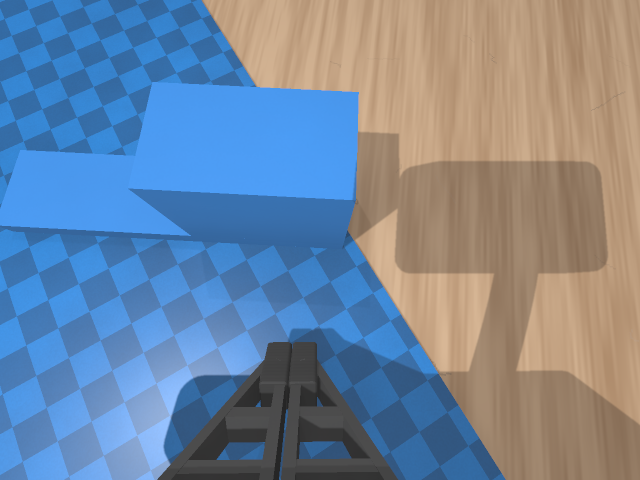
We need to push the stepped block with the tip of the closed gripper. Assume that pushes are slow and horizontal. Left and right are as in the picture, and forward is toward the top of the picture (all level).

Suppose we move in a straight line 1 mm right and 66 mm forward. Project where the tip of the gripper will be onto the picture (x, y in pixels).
(297, 198)

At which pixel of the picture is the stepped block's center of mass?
(233, 183)

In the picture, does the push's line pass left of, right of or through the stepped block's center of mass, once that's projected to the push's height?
Right of it

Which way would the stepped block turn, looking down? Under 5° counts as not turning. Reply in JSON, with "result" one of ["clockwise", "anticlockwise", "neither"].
{"result": "anticlockwise"}
